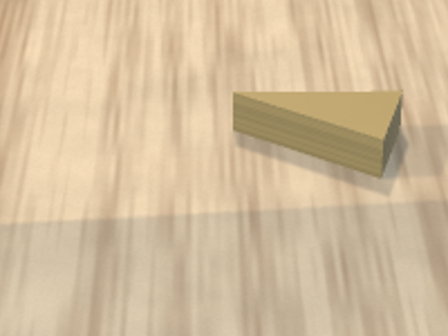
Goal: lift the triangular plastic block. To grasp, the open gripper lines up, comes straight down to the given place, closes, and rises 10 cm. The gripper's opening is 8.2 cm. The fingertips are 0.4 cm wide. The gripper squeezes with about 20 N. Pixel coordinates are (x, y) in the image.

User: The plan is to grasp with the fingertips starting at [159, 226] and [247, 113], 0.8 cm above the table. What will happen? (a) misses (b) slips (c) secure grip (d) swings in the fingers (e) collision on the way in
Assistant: e
